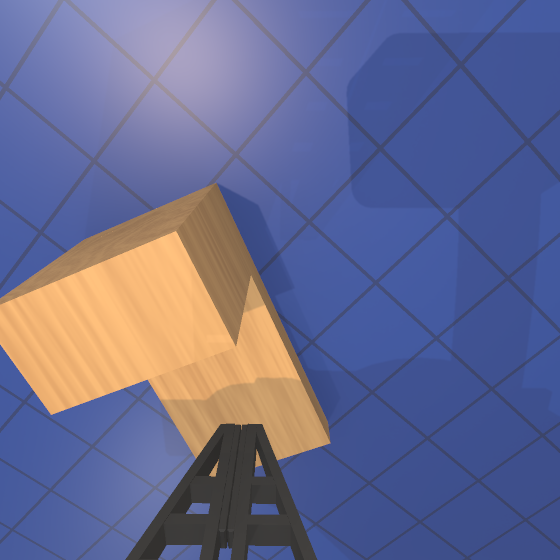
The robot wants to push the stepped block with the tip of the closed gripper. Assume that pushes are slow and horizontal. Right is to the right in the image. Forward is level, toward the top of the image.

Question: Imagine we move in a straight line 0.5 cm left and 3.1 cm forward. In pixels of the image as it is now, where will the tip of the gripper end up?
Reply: (212, 301)

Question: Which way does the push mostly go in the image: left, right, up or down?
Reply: up

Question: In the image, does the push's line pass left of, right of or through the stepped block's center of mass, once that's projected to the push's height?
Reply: Right of it

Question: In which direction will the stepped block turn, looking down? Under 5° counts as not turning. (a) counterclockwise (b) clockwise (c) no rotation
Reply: a

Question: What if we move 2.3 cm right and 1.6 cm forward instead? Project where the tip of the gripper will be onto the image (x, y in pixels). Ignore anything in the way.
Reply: (352, 371)
